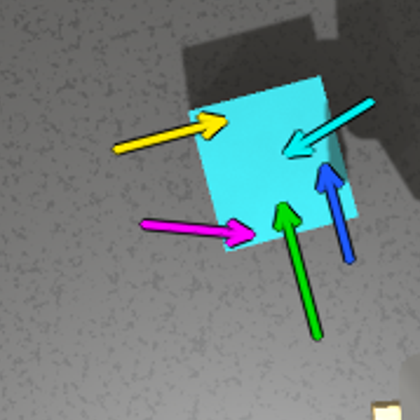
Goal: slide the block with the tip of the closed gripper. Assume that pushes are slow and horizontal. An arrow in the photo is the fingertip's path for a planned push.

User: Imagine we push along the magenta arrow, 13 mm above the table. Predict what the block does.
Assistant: It slides, and turns counterclockwise by about 35° (seen from above).
